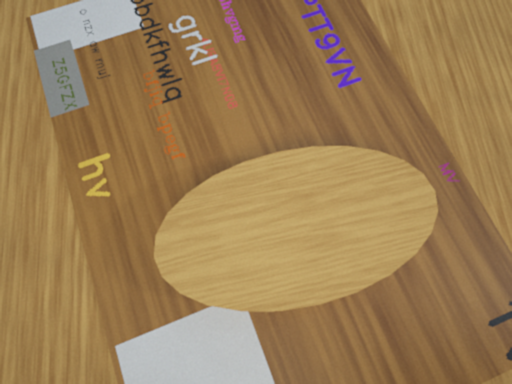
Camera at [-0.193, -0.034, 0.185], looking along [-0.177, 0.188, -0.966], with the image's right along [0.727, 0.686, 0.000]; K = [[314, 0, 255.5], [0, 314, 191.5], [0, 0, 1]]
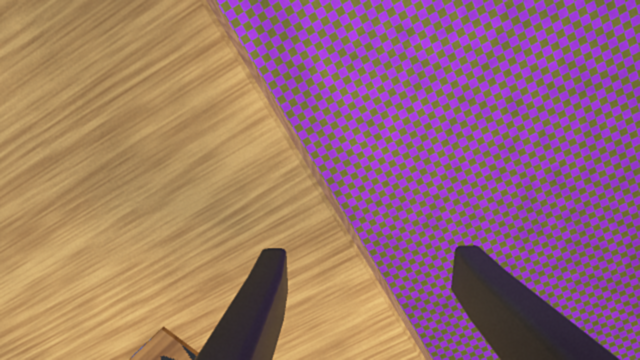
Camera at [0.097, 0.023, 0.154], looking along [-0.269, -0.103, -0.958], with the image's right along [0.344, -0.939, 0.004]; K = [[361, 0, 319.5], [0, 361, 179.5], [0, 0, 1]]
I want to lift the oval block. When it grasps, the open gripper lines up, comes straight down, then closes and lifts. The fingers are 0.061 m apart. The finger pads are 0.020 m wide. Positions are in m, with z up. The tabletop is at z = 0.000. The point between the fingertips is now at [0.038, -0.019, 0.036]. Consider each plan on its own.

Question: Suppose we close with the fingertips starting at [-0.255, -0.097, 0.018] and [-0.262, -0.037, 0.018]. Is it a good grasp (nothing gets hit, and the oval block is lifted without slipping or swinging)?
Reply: No.

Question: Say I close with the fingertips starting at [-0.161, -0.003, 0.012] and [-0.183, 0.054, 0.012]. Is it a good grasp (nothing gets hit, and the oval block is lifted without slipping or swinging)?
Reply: No.
